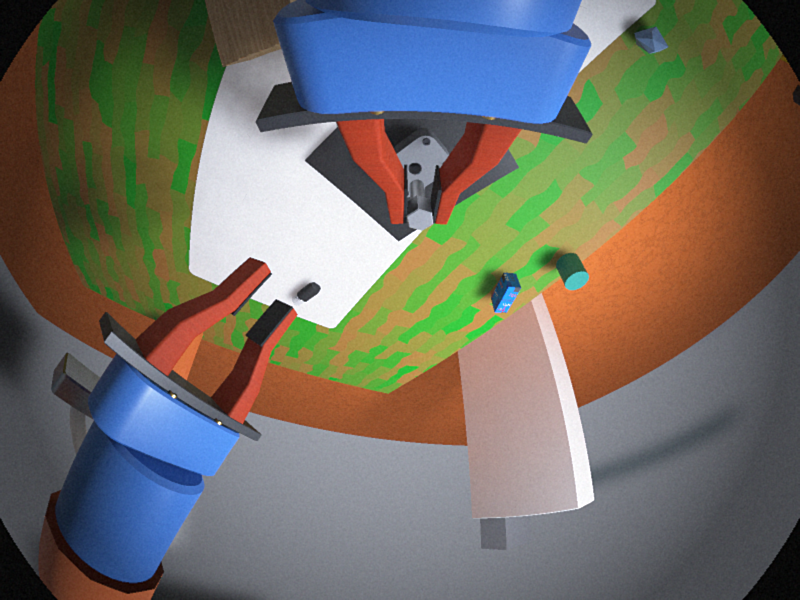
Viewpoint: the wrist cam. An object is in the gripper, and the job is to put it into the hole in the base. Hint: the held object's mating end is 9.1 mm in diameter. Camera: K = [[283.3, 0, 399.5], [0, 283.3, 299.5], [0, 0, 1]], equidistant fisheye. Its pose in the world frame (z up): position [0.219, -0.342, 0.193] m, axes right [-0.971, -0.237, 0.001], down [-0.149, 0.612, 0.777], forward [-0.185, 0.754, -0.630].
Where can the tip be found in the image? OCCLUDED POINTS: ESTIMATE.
[417, 186]
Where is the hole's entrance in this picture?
[414, 168]
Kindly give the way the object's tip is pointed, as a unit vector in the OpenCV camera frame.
[0.00, -0.81, 0.59]
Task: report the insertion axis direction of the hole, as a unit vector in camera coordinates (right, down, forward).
[0.00, -0.78, 0.63]
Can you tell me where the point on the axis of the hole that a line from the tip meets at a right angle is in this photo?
[417, 195]
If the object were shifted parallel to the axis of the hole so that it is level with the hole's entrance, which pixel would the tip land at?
[414, 160]
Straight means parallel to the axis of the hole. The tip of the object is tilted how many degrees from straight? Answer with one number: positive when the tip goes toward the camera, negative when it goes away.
+3°
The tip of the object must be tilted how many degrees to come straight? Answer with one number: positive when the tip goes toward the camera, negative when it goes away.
-3°
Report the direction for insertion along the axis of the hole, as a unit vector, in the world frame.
[0.00, 0.00, -1.00]
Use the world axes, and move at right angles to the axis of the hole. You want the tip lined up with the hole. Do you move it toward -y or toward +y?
+y
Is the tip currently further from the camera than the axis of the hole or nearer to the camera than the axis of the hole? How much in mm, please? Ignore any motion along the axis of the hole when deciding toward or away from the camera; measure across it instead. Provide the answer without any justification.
Nearer, 6.9 mm
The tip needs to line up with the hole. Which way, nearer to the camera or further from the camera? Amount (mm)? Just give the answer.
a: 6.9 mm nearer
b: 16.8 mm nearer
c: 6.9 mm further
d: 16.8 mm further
c
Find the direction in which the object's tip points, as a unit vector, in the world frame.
[0.01, -0.05, -1.00]
